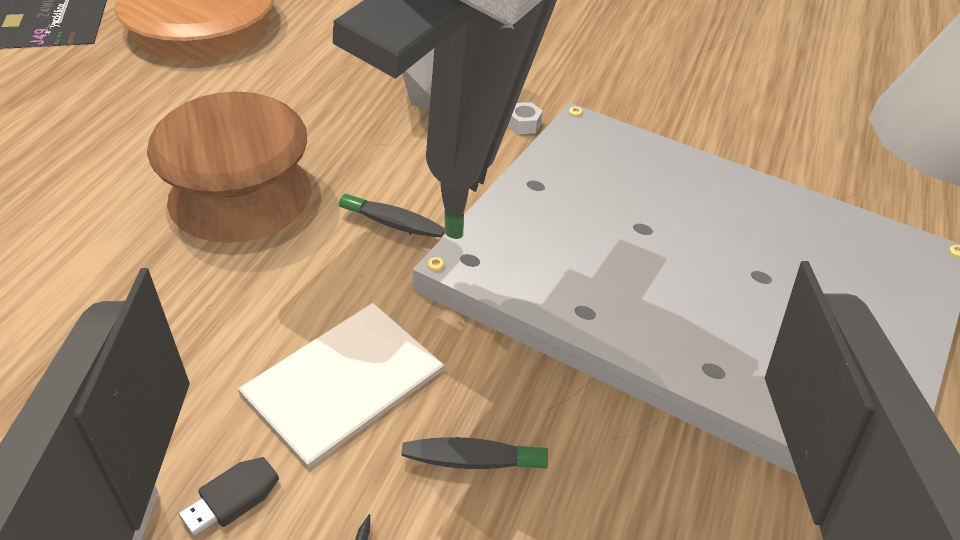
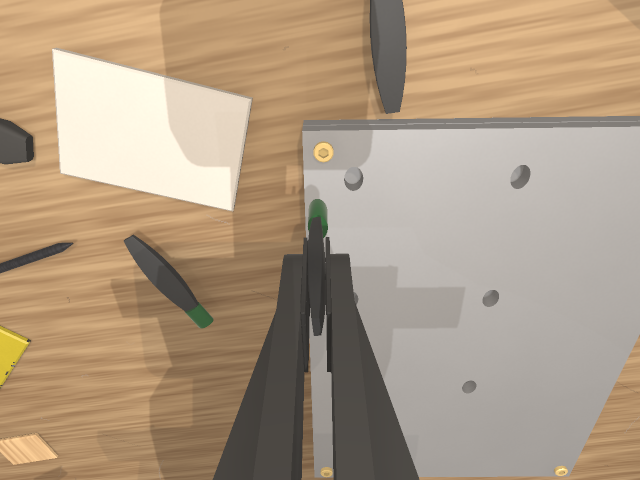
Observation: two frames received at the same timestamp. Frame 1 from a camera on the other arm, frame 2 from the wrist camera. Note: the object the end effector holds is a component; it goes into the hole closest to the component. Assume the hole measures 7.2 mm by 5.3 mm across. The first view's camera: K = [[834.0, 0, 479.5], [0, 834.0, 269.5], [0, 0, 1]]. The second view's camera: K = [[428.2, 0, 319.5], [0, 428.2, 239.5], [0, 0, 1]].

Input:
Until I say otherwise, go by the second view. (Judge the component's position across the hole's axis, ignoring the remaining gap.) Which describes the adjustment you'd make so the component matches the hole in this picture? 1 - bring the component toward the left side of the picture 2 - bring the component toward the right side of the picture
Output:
2
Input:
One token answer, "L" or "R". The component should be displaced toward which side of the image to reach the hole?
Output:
R
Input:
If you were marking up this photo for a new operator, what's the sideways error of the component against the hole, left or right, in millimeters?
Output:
Left, 9.7 mm
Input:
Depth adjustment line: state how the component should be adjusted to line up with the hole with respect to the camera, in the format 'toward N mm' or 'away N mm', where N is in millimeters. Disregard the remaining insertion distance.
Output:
away 1.2 mm
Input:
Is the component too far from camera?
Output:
No
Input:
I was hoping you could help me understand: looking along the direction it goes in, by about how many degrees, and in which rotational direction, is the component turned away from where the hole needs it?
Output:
5° counterclockwise
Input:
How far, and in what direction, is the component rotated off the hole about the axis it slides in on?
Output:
5 degrees counterclockwise
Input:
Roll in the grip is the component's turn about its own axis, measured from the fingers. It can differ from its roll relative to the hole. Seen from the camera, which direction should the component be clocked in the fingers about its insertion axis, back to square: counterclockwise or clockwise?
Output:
clockwise
